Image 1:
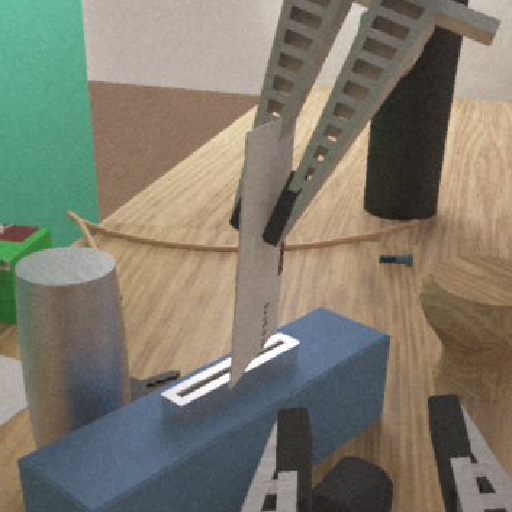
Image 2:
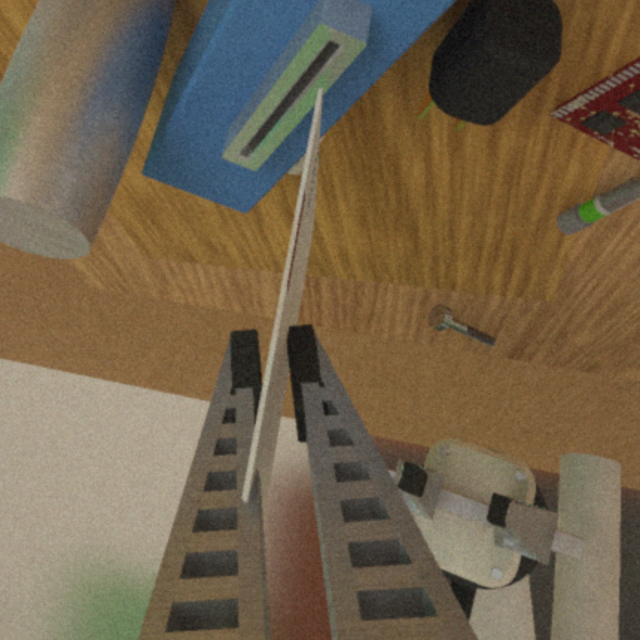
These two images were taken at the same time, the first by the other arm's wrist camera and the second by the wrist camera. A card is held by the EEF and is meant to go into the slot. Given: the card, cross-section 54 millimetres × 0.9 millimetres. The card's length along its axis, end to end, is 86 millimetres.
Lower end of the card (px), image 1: (254, 357)
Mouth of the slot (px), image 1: (234, 366)
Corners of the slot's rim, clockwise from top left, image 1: (177, 393), (280, 340), (285, 342), (182, 396)
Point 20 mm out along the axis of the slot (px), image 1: (234, 320)
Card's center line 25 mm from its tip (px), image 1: (259, 294)
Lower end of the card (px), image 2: (316, 163)
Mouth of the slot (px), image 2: (282, 109)
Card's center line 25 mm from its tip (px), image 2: (300, 250)
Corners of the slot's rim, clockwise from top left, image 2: (329, 42), (340, 47), (247, 159), (239, 156)
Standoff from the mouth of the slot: 10 mm
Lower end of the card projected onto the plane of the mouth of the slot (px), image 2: (322, 131)
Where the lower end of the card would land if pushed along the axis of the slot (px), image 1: (254, 380)
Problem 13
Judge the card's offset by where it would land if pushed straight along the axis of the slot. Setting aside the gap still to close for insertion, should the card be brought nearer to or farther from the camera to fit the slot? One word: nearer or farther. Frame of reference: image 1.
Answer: farther
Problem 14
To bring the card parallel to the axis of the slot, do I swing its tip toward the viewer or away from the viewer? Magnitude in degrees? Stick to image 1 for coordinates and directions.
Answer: 4.2° away
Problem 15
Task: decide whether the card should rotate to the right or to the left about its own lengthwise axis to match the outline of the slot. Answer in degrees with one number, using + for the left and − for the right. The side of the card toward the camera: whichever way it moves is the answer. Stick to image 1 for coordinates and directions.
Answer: 25.0
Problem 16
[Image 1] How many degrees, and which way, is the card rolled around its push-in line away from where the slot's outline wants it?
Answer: 25.0° counterclockwise.
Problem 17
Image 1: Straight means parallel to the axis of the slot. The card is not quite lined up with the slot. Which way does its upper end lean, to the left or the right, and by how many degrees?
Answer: To the right, 3.4°
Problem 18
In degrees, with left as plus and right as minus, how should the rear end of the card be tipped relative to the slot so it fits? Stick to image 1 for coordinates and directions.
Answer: +3.4°
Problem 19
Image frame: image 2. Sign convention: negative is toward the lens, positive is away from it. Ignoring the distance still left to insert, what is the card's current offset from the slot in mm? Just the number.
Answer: 6
